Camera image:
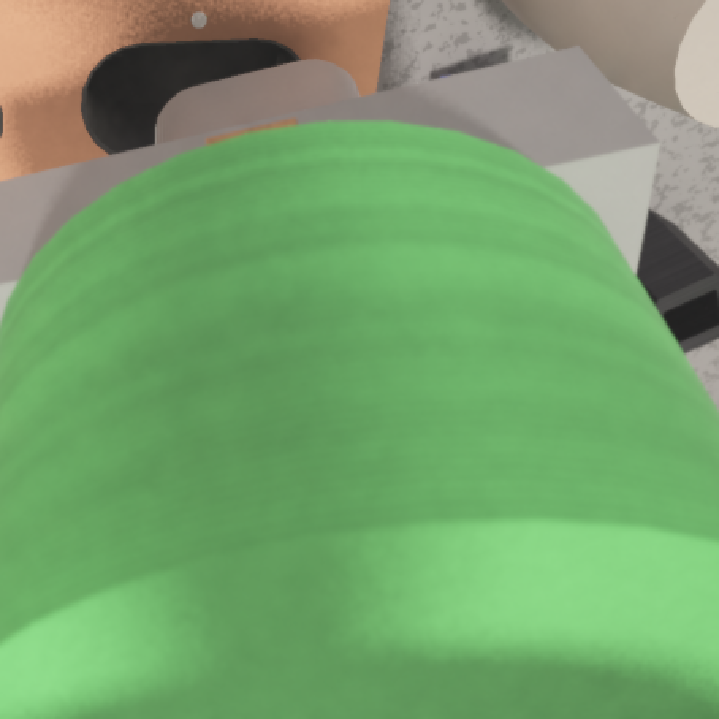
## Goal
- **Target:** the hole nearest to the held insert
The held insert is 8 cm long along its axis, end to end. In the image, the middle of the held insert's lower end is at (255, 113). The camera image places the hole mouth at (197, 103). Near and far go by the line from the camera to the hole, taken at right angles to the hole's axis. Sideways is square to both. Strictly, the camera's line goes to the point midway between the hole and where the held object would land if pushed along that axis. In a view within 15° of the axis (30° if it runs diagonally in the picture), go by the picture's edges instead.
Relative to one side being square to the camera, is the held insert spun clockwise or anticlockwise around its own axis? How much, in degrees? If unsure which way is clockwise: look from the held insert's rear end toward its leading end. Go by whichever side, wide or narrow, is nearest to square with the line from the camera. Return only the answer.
anticlockwise, 1°
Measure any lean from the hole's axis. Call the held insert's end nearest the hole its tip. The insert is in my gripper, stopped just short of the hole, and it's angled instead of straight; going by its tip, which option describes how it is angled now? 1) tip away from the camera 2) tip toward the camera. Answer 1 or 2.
2
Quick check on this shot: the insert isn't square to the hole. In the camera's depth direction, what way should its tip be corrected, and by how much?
Away from the camera, 4°
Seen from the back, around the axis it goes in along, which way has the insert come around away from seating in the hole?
Counterclockwise
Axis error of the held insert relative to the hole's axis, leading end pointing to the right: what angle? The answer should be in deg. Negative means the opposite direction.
6
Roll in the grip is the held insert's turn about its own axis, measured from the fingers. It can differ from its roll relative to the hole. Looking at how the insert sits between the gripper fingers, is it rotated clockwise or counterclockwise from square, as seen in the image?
Counterclockwise
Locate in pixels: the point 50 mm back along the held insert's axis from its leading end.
(308, 403)
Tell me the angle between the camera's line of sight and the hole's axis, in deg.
26°
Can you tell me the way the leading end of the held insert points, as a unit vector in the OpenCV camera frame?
[-0.04, -0.71, 0.70]
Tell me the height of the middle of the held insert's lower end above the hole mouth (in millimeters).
4.7 mm
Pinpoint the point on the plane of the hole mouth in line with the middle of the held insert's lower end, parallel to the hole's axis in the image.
(249, 98)
